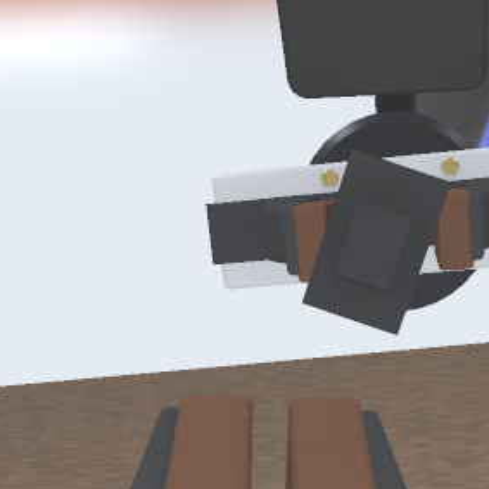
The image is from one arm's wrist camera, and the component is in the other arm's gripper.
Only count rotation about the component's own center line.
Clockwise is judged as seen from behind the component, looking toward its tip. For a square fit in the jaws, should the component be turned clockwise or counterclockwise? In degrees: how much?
clockwise, 24°
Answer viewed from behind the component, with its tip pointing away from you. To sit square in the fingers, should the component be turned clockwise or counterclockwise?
clockwise
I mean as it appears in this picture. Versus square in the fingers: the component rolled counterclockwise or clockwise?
clockwise
